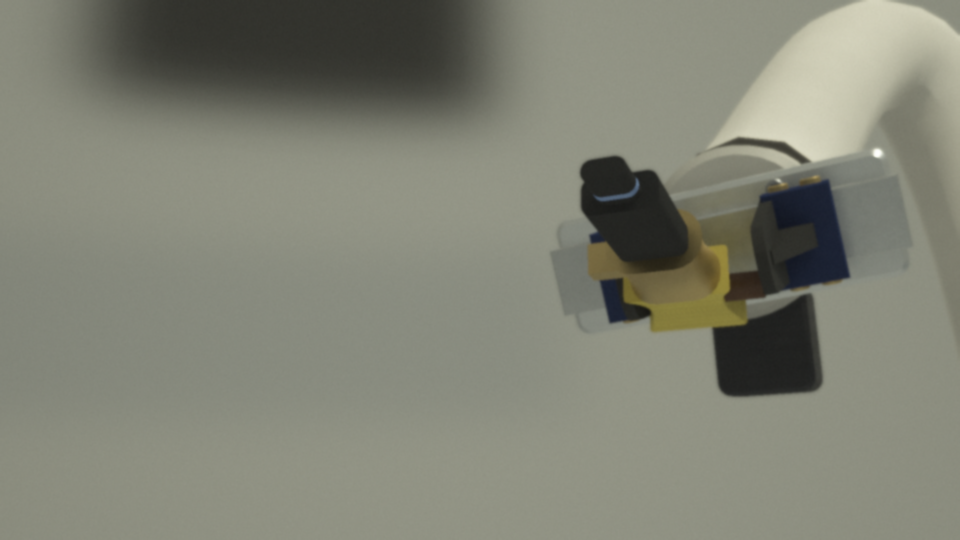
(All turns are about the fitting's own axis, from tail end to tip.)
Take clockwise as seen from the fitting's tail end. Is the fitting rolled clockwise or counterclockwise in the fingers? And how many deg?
5.6° counterclockwise
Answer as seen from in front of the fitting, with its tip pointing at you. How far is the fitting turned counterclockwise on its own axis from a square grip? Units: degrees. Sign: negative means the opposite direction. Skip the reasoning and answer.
-5.6
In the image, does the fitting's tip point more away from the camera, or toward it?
Toward
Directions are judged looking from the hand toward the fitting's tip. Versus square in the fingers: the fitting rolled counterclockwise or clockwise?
Counterclockwise
